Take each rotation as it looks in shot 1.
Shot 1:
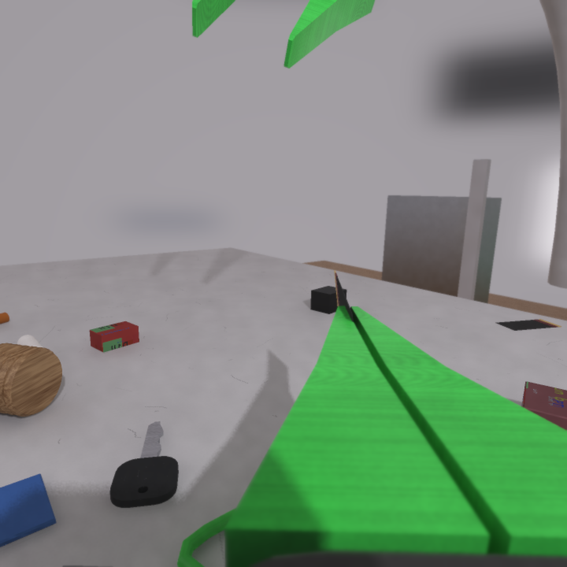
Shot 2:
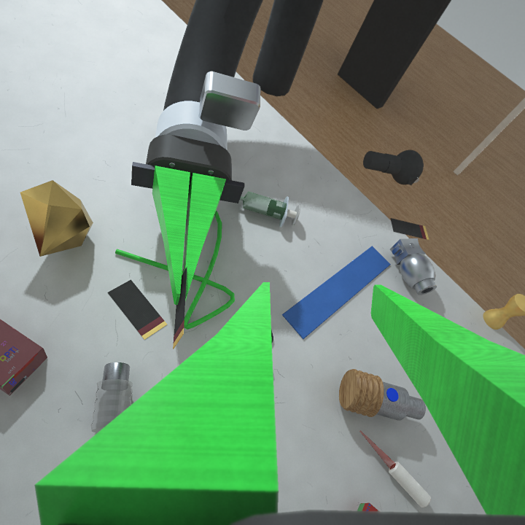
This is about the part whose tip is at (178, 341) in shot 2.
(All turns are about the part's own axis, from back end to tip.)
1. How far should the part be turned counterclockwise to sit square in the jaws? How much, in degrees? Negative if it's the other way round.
-9

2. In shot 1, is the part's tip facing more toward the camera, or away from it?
Away

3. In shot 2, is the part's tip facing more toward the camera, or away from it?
Toward
